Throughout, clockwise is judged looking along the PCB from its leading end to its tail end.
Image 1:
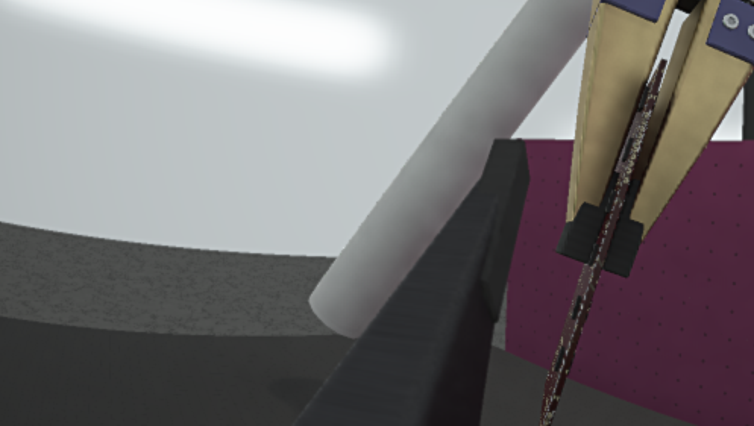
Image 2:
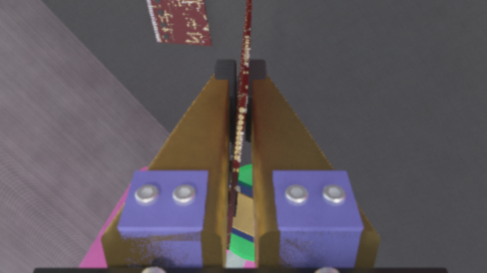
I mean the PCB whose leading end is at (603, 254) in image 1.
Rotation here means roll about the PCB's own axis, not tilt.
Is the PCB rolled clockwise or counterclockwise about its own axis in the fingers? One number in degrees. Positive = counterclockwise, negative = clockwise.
+2
